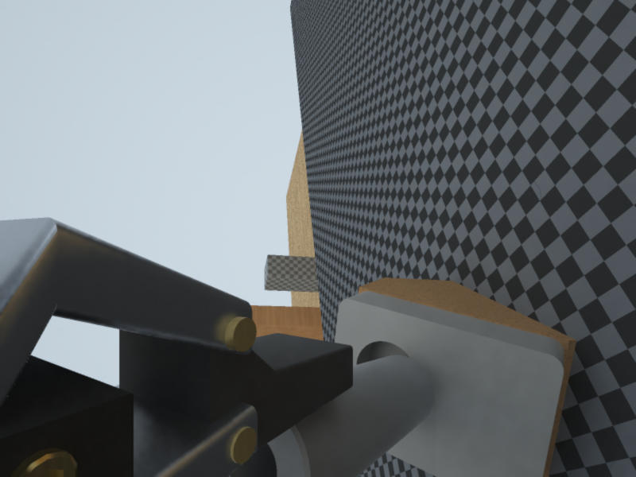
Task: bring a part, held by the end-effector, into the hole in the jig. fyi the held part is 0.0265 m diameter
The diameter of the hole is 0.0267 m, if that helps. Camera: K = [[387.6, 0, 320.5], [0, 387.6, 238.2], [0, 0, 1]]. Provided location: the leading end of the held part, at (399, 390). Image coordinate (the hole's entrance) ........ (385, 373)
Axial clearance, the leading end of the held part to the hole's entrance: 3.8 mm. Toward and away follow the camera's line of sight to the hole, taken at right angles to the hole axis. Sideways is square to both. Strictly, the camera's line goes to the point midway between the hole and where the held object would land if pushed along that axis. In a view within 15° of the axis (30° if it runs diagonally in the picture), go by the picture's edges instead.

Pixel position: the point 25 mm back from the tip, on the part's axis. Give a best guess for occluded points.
(374, 403)
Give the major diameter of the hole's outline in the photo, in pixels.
70
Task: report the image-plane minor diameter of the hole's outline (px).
56
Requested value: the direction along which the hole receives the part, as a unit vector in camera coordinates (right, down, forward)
[0.53, -0.06, 0.84]
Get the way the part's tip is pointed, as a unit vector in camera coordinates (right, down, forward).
[0.51, 0.16, 0.85]
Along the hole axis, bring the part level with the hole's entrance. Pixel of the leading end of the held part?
(403, 386)
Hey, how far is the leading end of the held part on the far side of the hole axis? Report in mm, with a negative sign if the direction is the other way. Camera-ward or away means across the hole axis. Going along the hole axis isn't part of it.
-2
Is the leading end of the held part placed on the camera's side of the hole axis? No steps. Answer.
yes
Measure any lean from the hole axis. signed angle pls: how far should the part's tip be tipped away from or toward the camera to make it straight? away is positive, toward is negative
-10°
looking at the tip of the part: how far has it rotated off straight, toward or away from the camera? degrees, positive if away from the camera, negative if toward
+10°
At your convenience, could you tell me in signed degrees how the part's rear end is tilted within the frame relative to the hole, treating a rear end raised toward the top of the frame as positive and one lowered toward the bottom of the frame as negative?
+7°
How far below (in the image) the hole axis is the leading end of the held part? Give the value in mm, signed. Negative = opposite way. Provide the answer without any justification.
8
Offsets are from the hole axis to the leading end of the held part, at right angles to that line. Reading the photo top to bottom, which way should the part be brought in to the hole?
Toward the top
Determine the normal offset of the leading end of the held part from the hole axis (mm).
8
